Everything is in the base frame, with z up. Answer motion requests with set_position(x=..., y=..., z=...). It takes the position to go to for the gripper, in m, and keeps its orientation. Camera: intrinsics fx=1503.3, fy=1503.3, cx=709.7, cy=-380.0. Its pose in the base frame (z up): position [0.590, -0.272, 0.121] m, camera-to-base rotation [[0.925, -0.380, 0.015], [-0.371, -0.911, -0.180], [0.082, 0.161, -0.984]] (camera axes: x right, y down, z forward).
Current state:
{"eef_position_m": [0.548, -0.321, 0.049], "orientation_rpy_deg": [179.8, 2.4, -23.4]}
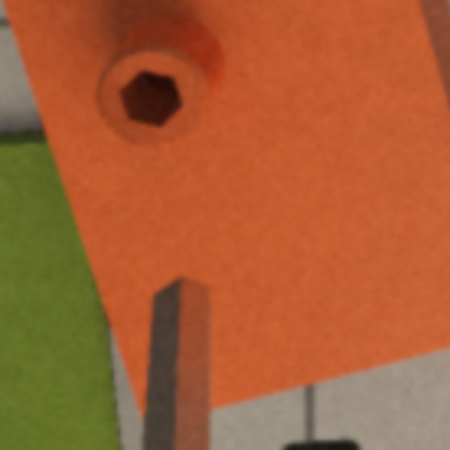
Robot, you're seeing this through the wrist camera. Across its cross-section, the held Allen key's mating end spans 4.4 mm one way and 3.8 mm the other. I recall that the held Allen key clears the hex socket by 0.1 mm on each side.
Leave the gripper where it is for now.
set_position(x=0.548, y=-0.321, z=0.049)
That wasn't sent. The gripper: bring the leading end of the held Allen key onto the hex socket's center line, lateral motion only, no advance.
set_position(x=0.550, y=-0.308, z=0.049)
